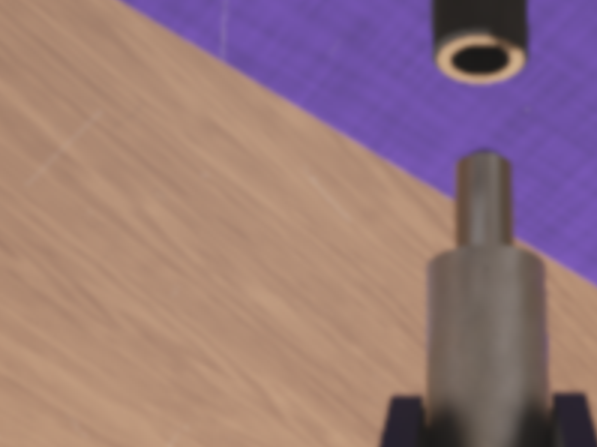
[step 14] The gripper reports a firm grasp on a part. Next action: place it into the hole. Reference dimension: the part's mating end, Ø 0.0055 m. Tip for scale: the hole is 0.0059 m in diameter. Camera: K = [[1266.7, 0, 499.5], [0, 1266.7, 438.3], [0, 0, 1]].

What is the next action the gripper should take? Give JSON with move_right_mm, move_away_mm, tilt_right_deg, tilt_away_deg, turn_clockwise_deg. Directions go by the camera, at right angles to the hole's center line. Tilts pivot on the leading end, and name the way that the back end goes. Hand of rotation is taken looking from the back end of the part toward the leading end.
{"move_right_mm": -0.1, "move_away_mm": 0.0, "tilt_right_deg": 0, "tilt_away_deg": 0, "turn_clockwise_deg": 0}
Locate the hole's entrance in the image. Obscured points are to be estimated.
(480, 60)
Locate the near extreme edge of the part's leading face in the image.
(483, 148)
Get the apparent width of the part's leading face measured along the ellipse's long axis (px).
41 px
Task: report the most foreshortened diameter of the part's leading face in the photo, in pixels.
19 px
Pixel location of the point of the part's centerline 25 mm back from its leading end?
(488, 416)
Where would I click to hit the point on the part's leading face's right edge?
(503, 158)
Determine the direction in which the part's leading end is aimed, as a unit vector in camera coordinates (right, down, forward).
[-0.02, -0.97, 0.25]
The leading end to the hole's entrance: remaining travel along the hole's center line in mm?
10 mm
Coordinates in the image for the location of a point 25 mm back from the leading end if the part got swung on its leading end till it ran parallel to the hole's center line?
(489, 416)
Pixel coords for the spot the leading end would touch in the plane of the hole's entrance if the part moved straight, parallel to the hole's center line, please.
(481, 59)
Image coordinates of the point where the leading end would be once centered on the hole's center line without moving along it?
(482, 158)
